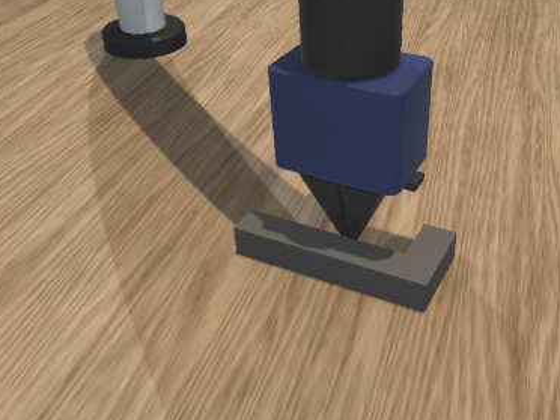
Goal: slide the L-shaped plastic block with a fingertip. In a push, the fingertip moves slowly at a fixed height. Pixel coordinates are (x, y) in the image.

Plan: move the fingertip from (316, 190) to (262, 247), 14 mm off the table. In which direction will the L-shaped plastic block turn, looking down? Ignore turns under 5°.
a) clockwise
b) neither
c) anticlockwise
c
